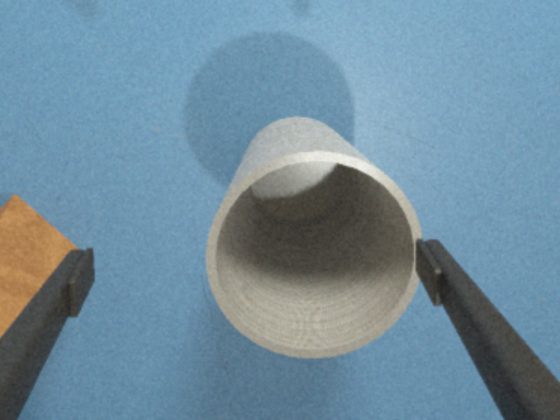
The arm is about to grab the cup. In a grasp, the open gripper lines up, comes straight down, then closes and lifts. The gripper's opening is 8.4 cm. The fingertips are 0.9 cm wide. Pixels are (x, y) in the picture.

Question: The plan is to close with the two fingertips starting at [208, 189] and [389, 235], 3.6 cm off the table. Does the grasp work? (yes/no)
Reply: yes
